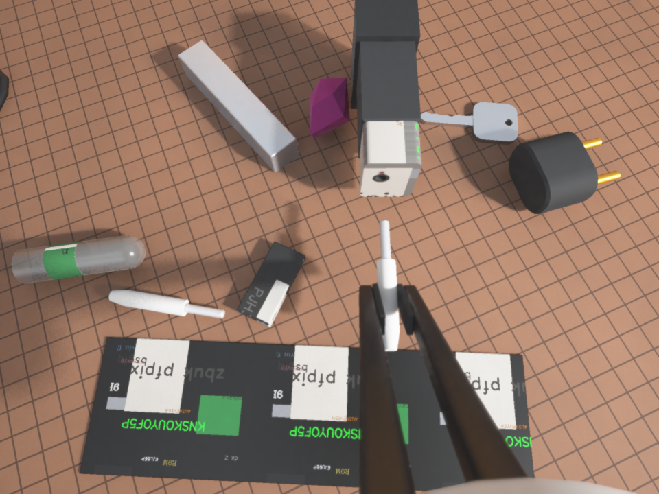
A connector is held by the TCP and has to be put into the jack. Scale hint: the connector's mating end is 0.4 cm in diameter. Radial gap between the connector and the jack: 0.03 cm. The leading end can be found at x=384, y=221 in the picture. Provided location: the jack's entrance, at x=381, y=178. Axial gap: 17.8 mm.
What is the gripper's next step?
Tilt the connector's back end 2° away from the camera, pivoting on its leading end. Move the connector 1 mm left and 5 mm toward the camera. Then slide it straight in.
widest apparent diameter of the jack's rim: 11 px
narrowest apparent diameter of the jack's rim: 5 px
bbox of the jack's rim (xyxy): [375, 175, 386, 180]
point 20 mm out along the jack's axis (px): x=382, y=222
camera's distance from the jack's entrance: 19.1 cm
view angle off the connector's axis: 66°
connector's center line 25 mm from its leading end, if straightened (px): x=386, y=279
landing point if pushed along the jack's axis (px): x=382, y=183
